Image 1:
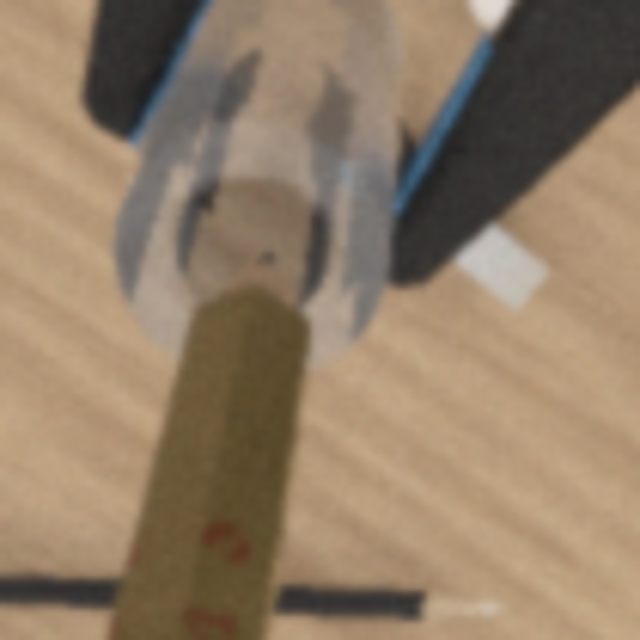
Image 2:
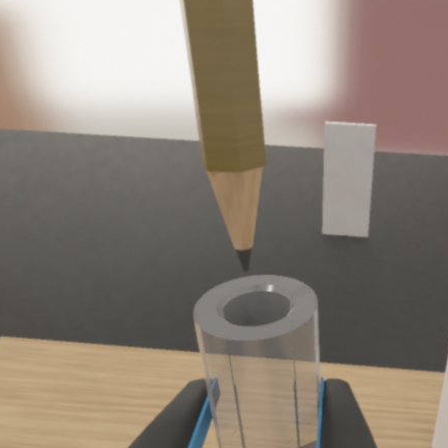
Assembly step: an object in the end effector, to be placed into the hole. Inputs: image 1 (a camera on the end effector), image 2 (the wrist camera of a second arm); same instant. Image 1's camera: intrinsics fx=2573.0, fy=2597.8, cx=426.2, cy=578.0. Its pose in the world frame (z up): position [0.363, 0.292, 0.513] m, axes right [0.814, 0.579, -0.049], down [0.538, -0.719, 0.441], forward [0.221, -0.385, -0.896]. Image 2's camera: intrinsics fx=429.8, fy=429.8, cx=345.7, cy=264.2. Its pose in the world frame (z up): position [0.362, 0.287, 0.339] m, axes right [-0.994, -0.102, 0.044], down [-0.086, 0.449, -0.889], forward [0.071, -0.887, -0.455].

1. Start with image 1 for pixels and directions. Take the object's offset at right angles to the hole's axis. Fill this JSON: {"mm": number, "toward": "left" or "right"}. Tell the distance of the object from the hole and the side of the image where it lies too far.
{"mm": 1.5, "toward": "right"}

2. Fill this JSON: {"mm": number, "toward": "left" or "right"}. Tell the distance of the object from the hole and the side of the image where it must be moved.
{"mm": 1.5, "toward": "left"}

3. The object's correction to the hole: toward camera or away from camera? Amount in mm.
Away from camera, 4.0 mm.

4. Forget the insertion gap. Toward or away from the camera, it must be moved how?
Away from the camera
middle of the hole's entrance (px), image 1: [251, 255]
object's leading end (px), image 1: [268, 257]
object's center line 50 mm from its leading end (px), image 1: [216, 513]
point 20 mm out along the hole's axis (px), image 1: [233, 339]
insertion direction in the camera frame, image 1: [0.02, -0.46, 0.89]
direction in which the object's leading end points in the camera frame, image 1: [0.02, -0.46, 0.89]
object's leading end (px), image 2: [246, 270]
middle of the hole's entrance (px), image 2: [256, 303]
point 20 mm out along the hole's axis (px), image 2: [247, 212]
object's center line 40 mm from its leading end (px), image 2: [218, 26]
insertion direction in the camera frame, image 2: [0.00, 0.89, 0.45]
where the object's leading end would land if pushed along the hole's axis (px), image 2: [251, 315]
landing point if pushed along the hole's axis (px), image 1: [276, 217]

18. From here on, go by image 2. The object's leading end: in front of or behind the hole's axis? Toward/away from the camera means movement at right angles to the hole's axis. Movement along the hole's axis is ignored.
in front

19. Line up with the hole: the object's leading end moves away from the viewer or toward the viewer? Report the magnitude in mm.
away, 4.1 mm
